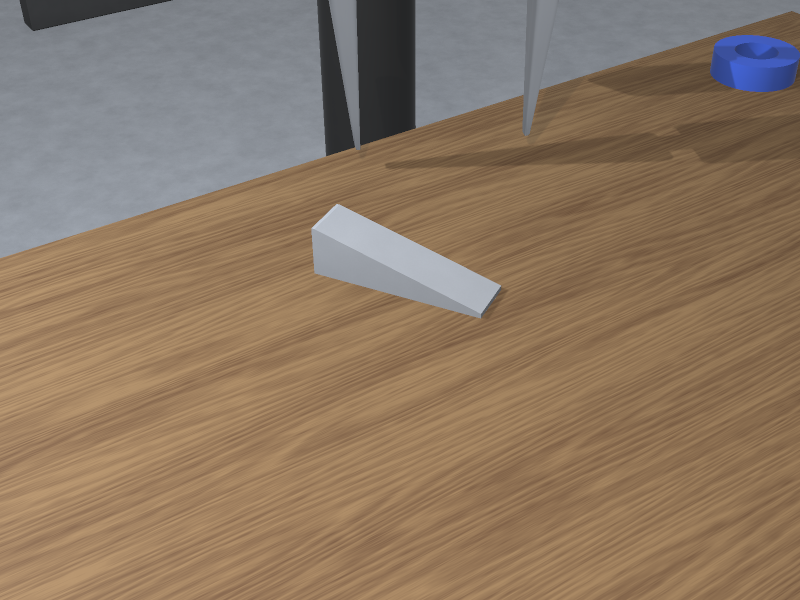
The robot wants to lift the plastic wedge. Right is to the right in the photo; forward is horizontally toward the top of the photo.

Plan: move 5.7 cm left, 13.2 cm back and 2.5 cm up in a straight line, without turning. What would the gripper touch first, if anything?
Nothing
